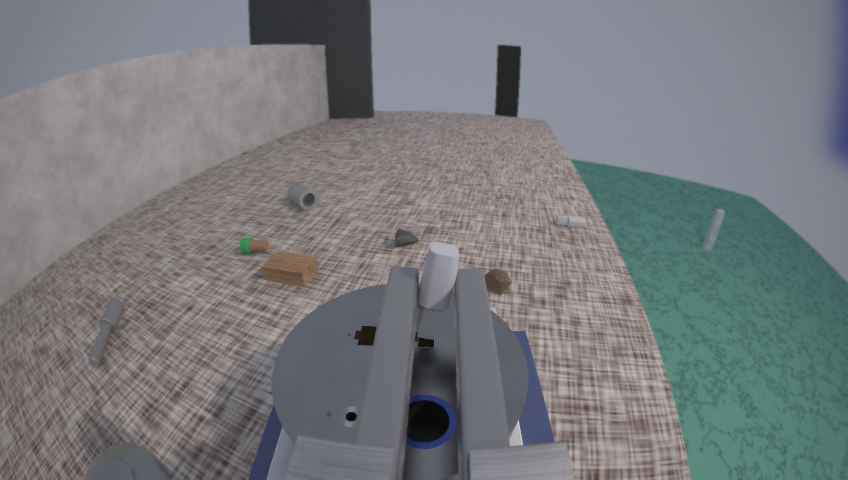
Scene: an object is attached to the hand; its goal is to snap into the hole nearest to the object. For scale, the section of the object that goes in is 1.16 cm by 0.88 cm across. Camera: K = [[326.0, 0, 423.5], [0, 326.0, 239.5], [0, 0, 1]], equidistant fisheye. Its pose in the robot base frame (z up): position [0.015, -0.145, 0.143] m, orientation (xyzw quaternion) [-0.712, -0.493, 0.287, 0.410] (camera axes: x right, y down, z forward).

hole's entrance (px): [426, 337]
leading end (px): [425, 330]
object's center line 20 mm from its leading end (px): [435, 289]
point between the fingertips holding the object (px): [436, 278]
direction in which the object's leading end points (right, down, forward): [-0.19, 0.93, 0.31]
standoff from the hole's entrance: 7.8 mm
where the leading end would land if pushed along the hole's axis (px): [425, 343]
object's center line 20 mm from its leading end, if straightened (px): [425, 294]
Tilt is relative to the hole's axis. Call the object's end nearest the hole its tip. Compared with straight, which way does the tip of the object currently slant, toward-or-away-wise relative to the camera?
Toward the camera
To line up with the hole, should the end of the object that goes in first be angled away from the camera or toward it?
away
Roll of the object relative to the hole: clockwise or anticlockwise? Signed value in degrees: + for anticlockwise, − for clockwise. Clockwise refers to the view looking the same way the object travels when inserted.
-1
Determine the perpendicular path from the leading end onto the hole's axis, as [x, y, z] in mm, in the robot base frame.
[-3.3, 1.4, 0.0]
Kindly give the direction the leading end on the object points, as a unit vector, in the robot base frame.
[0.11, -0.25, -0.96]
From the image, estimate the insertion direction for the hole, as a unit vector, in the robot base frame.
[0.00, 0.00, -1.00]
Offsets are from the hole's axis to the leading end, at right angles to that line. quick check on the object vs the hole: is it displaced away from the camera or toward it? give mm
toward the camera, 3.6 mm
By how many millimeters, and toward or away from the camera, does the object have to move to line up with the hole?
3.6 mm away from the camera.
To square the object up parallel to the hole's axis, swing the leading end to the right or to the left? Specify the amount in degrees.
right, 11°
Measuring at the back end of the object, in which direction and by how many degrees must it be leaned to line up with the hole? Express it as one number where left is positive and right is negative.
+11°
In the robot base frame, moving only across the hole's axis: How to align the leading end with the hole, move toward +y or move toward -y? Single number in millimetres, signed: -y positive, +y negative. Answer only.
-1.4
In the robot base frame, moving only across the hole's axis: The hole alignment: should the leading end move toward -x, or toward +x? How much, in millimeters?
-x, 3.3 mm
